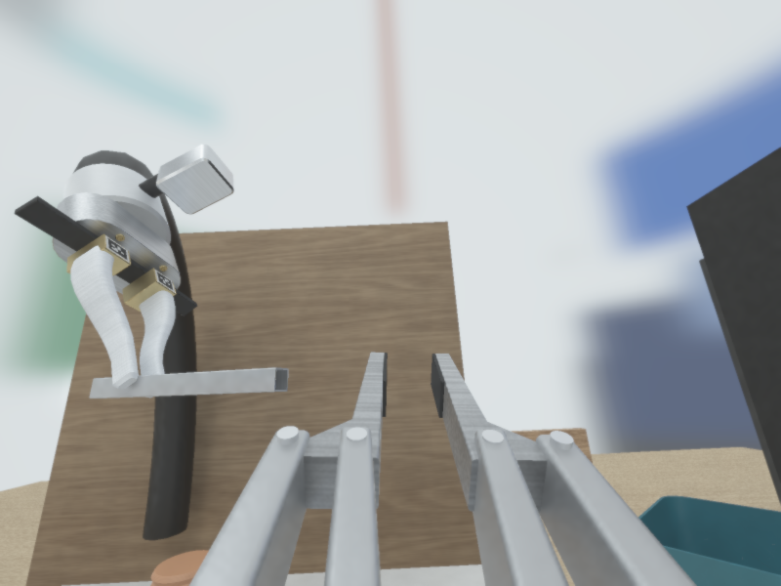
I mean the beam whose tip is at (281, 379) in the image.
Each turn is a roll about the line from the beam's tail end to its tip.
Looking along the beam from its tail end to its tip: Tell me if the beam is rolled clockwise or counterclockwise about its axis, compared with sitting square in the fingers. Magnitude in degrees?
clockwise, 17°
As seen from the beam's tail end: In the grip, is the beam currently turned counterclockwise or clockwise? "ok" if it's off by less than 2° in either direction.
clockwise
